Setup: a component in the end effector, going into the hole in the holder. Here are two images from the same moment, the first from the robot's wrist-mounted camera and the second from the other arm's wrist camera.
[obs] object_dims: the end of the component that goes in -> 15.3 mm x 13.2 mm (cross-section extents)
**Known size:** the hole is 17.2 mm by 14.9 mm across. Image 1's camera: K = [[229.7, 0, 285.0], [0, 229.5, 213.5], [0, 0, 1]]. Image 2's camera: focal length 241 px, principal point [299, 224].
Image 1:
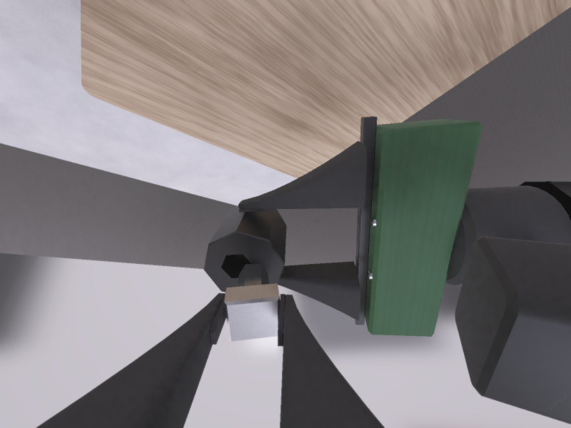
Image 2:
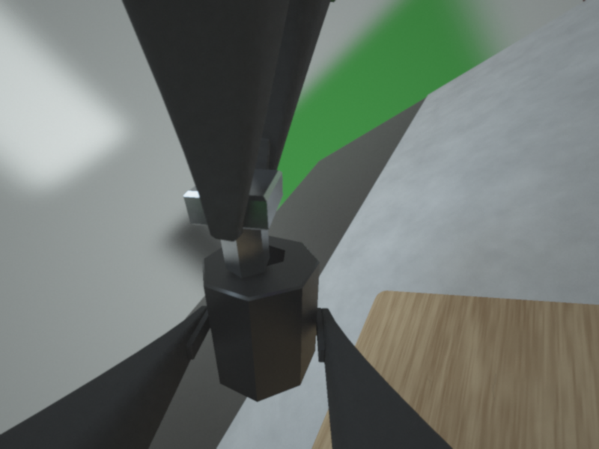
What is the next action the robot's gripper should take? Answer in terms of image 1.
Swing the component's back end 8 deg left and 4 deg farther from the camera, pivoting on its tip. Roll it 6 deg counterclockwise, as seen from its back end. Move the component 9.4 mm left and 0.9 mm closer to the camera. Then guide it straight in.
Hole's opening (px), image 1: [236, 266]
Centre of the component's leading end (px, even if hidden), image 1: [253, 273]
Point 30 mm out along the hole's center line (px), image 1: [220, 311]
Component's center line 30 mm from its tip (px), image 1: [253, 319]
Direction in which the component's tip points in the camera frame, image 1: [-0.13, -0.38, 0.91]
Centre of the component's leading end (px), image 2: [248, 263]
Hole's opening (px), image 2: [265, 255]
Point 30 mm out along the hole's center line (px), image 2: [261, 177]
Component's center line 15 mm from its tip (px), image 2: [244, 227]
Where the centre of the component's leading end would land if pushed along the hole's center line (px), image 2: [248, 266]
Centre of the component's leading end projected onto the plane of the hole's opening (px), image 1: [253, 272]

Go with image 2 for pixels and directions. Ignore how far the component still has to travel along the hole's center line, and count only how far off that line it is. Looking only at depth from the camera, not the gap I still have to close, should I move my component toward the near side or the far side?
Toward the far side.
